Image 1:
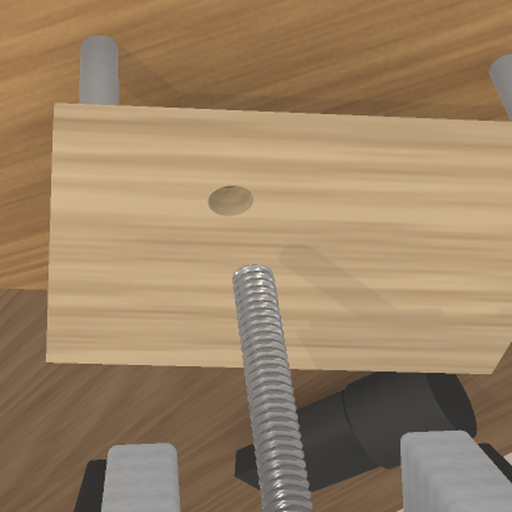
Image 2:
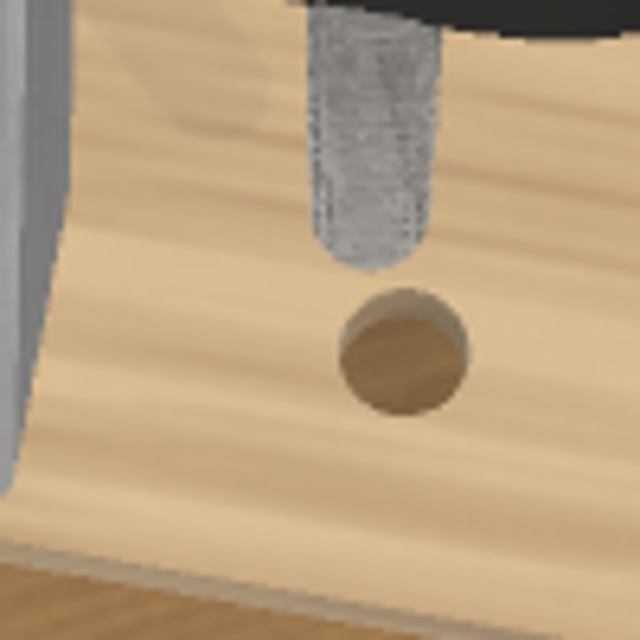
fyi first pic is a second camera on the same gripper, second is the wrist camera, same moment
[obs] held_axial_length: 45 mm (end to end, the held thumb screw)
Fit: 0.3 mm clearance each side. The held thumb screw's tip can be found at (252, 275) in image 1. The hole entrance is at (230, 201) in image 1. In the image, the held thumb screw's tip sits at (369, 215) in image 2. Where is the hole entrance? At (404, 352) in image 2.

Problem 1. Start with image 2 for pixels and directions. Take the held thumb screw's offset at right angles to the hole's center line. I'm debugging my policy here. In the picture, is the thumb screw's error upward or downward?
Upward
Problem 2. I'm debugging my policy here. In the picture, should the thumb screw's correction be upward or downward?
Downward
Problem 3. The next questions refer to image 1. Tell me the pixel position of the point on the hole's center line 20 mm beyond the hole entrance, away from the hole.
(249, 342)
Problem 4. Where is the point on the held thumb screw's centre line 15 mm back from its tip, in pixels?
(269, 390)
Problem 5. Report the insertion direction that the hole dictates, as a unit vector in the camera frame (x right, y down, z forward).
[-0.01, -0.68, 0.73]
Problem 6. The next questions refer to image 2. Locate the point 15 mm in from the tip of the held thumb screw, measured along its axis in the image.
(373, 105)
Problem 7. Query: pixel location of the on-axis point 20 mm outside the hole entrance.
(415, 222)
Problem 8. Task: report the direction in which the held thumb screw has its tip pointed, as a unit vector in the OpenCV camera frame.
[-0.07, 0.37, 0.93]
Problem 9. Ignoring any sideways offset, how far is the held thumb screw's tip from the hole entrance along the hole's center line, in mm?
9 mm
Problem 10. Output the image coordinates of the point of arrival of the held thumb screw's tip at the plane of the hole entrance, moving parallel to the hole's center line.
(367, 272)
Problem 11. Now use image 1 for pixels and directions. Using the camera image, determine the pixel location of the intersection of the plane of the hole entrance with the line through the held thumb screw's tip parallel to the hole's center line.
(244, 218)
